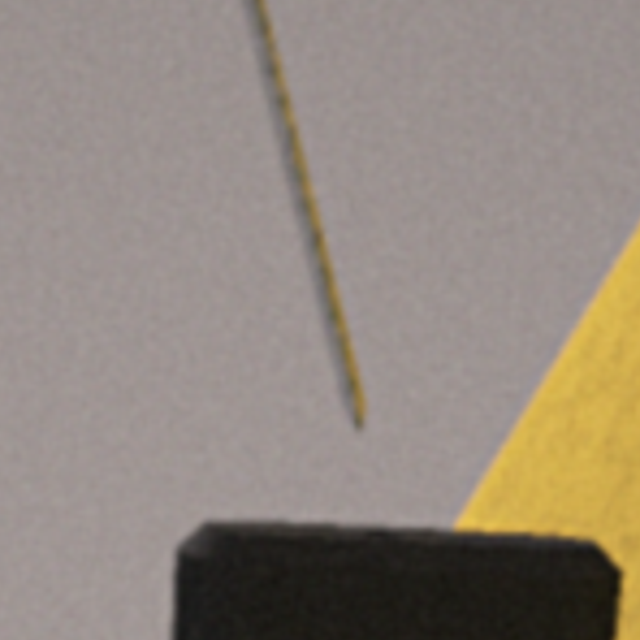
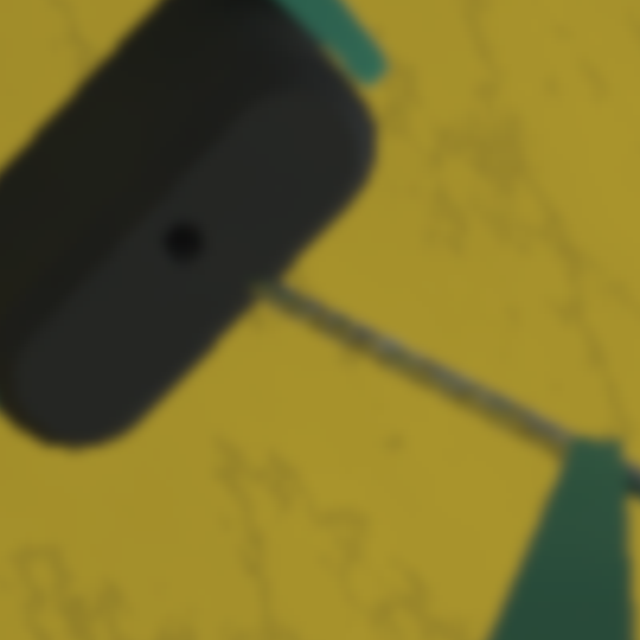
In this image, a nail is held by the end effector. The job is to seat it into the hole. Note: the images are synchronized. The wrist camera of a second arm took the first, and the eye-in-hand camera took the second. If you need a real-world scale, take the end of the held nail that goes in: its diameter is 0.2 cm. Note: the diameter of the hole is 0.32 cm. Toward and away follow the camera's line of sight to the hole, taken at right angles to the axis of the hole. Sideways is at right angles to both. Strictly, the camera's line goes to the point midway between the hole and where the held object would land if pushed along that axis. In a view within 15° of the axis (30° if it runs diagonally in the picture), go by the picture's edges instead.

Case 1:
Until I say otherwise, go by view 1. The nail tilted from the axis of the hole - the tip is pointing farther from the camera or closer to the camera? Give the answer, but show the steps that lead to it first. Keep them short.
If it were straight, the nail would be seen about 87° from end-on
It's seen about 99° from end-on
Its tail end leans 99 - 87 = 12° farther from the camera, so its tip points closer to the camera
Final answer: Closer

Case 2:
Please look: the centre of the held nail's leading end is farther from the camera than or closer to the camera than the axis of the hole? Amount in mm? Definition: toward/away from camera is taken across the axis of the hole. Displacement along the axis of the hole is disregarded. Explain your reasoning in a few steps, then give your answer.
View 1: tip at [361, 435], hole at [386, 535]
View 2: tip at [248, 280], hole at [182, 243]
Let g be the gap along the axis, d the offset away from view 1's camera, and s the offset to the right in view 1
s ≈ -2.7 mm
In view 1 it looks 8.4 mm out along the axis: 0.99 g + 0.11 d = 8.4
In view 2 it looks 4.7 mm out along the axis: 0.39 g + 0.89 d + 0.24 s = 4.7
Solving: g = 8.2 mm, d = 2.4 mm
Final answer: Farther, 2.4 mm

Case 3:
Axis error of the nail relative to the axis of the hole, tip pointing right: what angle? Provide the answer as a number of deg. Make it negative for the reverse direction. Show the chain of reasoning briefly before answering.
Tip at [361, 435]
30 mm back along its center line: [277, 98]
If it were straight, that would be at [387, 62]
The difference has a component of 110.2 px left
At about 11.94 px/mm, that's 110.2 / 11.94 = 9.2 mm
Its tail end leans asin(9.2 / 30) = 18° that way, so its tip points right
Final answer: 18

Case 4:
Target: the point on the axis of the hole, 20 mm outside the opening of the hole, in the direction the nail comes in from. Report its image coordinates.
[404, 293]

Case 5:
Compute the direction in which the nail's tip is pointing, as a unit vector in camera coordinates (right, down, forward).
[0.24, 0.97, -0.01]

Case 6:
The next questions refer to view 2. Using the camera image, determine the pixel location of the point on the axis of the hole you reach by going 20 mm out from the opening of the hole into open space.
[231, 343]

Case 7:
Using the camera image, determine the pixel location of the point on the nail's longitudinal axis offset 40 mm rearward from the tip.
[592, 459]

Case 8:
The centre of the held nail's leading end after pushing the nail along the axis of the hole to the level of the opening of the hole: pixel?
[227, 241]

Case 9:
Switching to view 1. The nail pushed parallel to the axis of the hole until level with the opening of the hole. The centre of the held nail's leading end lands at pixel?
[355, 530]
